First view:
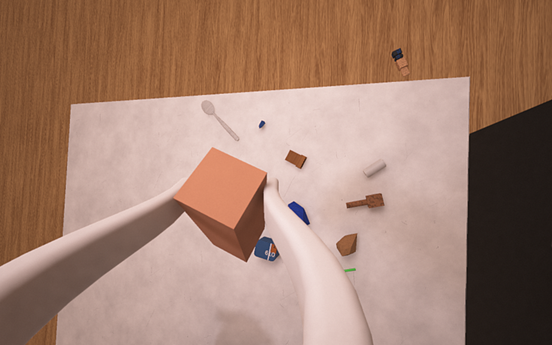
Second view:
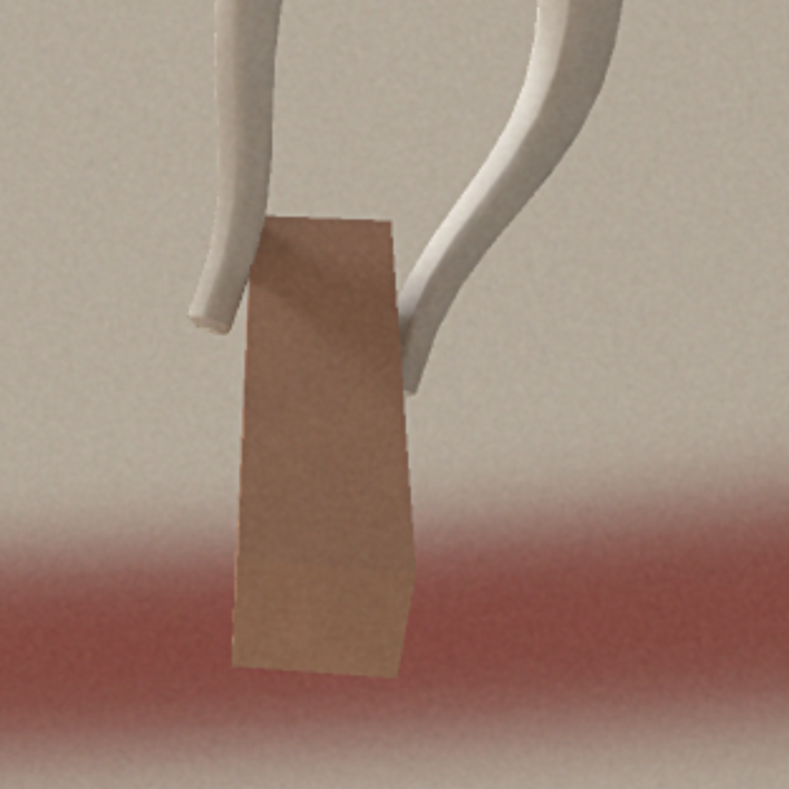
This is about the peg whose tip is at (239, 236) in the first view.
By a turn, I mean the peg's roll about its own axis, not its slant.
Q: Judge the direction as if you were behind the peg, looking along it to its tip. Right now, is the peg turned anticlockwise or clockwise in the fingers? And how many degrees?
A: 26° clockwise

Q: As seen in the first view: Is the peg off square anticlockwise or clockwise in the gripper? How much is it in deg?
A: 26° clockwise
